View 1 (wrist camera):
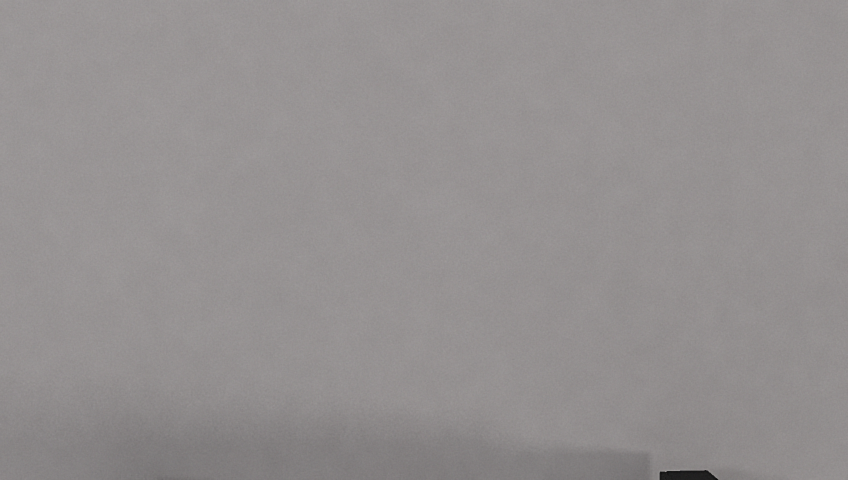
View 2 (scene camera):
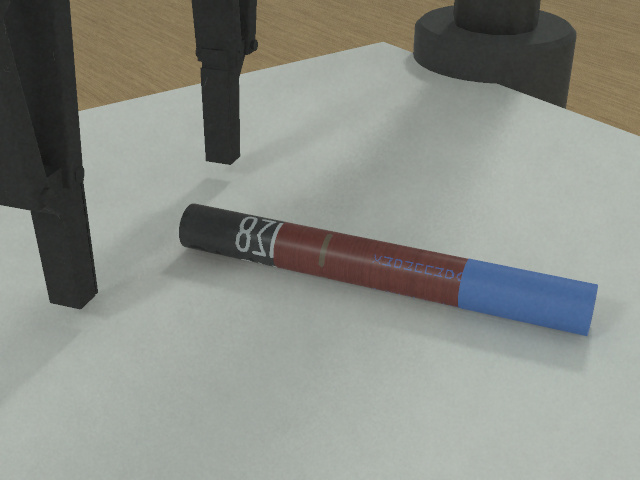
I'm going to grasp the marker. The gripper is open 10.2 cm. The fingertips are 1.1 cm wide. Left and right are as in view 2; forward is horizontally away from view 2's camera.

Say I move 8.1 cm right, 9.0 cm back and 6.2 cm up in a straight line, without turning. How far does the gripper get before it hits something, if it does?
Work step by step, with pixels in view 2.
Path of the gripper's tip: (159, 218) to (415, 166)
Height above the table: 0.8 cm to 7.0 cm
Nothing is in the way.
Answer: All the way
